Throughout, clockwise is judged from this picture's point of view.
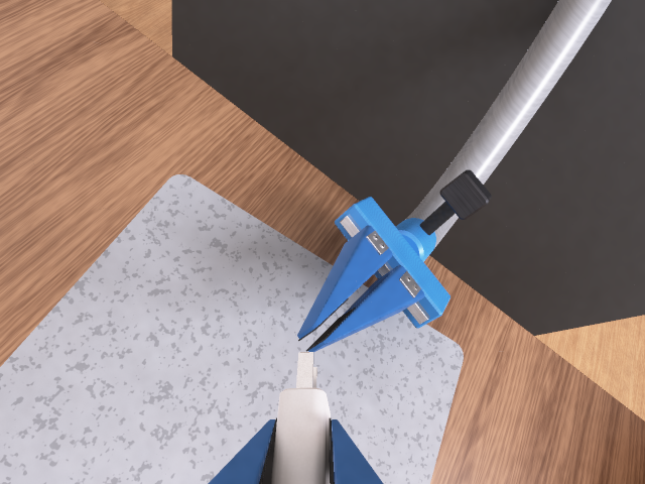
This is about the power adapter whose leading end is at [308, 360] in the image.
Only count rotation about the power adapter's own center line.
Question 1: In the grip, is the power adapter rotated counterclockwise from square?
Yes

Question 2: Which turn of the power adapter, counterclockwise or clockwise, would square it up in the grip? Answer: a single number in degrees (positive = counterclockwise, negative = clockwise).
-5.9
